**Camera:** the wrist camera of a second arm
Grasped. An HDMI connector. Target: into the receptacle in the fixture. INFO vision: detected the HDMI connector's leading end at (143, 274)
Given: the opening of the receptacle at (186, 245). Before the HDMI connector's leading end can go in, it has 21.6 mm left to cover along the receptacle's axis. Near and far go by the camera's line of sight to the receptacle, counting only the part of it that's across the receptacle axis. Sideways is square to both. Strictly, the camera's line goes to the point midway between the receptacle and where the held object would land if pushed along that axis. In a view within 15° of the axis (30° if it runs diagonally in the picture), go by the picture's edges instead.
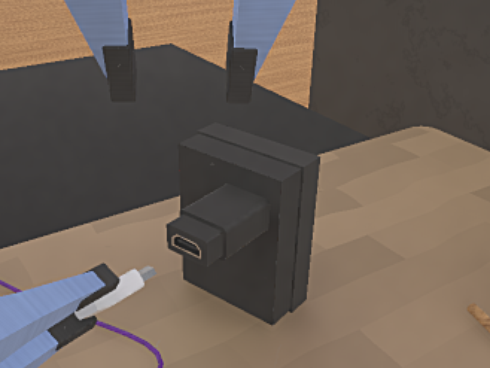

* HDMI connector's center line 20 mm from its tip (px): (107, 295)

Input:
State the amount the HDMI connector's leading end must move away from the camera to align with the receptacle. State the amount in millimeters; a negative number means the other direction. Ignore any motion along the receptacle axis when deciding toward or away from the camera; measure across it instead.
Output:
-5

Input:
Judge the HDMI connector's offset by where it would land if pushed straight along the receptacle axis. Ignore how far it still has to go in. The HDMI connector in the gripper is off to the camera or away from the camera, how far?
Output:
Away from the camera, 5 mm.
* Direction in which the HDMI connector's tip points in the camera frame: [0.53, -0.30, 0.79]

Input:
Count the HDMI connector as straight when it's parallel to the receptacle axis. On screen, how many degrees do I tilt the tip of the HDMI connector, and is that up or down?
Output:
2°, up

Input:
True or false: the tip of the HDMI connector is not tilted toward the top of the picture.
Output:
True

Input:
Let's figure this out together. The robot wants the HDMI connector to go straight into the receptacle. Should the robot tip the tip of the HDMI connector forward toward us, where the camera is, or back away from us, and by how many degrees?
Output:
Forward toward us, 9 degrees.

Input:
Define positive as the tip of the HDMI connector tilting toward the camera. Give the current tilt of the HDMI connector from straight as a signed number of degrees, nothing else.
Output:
-9
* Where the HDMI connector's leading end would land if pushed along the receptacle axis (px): (181, 250)

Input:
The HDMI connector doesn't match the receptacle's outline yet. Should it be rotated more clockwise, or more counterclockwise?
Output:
It should be rotated more clockwise.

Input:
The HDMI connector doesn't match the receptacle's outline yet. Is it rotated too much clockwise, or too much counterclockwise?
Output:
It's rotated too much counterclockwise.
